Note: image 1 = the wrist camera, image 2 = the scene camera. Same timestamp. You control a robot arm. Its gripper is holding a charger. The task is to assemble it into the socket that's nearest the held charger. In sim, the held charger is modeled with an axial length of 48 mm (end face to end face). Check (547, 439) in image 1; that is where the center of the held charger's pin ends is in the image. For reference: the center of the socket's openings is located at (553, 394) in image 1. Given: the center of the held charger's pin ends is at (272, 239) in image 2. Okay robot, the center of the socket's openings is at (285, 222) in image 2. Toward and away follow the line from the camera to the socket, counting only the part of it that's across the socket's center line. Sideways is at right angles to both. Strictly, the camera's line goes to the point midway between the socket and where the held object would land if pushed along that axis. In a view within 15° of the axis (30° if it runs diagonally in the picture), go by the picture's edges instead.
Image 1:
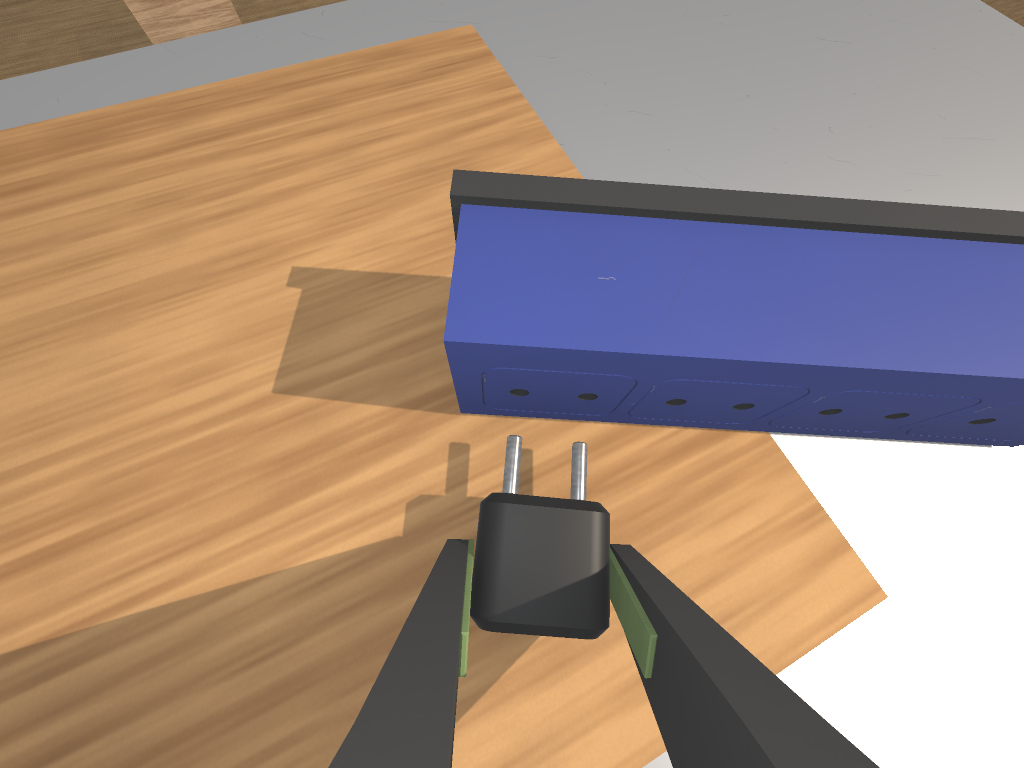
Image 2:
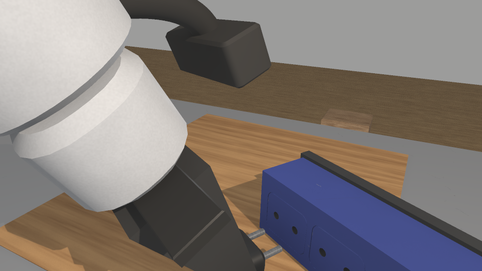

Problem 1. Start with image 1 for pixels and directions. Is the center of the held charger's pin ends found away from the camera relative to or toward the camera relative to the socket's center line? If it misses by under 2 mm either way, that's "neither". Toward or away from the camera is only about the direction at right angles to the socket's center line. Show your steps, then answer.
Image 1: tip at (547, 439), socket at (553, 394)
Image 2: tip at (272, 239), socket at (285, 222)
Let g be the gap along the axis, d the offset away from image 1's camera, and s the offset to the right in image 1
s ≈ -1.6 mm
In image 1 it looks 13.0 mm out along the axis: 0.93 g + 0.36 d = 13.0
In image 2 it looks 6.5 mm across the axis (down is positive): 0.78 d + 0.62 s = 6.5
Solving: g = 10.3 mm, d = 9.6 mm
Answer: Away
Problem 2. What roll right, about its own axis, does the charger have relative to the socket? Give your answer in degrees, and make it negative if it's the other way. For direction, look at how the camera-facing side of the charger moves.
+3
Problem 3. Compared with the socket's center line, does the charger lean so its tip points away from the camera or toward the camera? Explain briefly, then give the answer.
If it were straight, the charger would be seen about 75° from end-on
It's seen about 78° from end-on
Its back end leans 78 - 75 = 3° away from the camera, so its tip points toward the camera
Answer: Toward
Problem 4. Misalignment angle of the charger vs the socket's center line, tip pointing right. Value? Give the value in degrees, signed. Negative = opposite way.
+2
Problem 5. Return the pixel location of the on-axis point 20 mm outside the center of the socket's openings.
(552, 467)
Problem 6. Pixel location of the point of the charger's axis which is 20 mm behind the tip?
(543, 511)
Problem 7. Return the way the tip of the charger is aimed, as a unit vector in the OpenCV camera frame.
[0.09, -0.94, 0.33]
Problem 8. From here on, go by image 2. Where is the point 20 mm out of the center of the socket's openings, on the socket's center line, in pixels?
(261, 232)
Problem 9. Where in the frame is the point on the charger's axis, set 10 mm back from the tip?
(260, 244)
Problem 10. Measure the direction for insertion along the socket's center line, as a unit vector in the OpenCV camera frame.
[0.83, -0.21, 0.52]
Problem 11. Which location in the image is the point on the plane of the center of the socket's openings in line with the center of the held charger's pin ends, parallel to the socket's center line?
(283, 233)
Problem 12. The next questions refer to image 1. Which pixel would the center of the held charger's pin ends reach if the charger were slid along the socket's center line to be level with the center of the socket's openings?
(548, 406)
